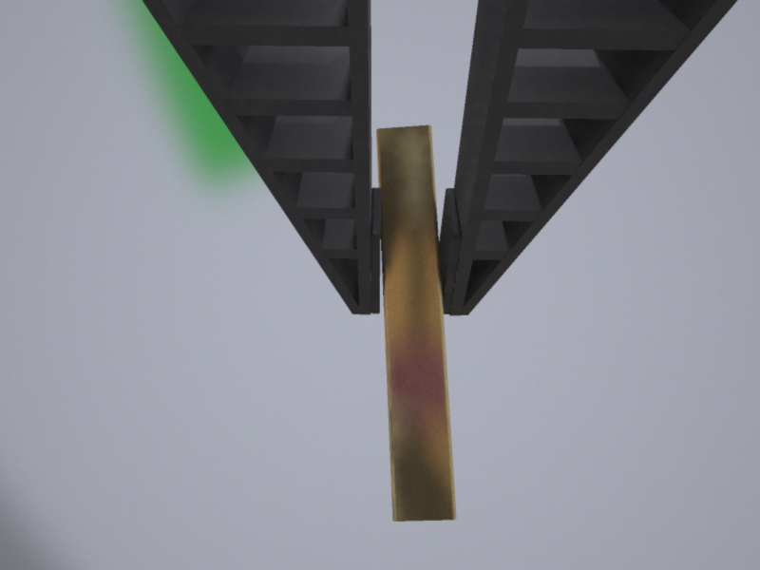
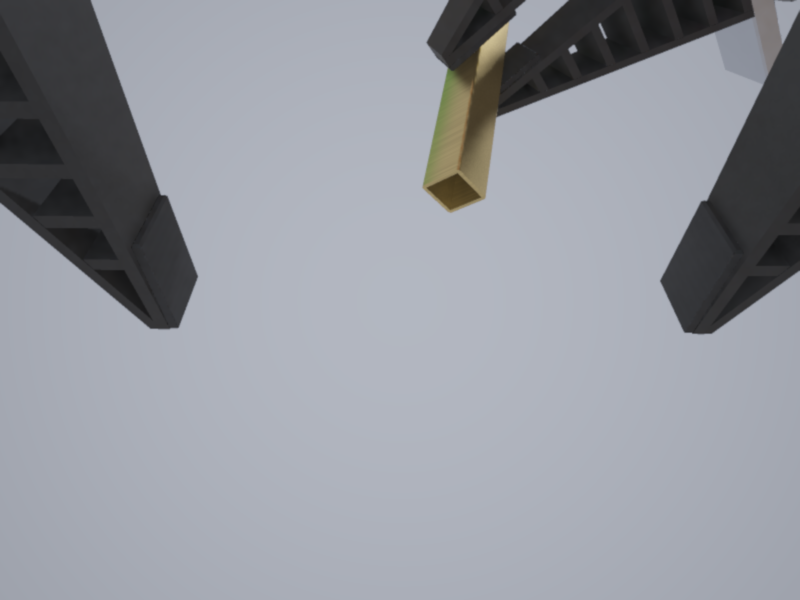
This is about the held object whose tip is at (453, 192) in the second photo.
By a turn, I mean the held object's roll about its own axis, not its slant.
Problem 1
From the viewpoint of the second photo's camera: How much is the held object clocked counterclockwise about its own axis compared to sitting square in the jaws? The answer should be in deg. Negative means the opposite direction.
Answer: 4
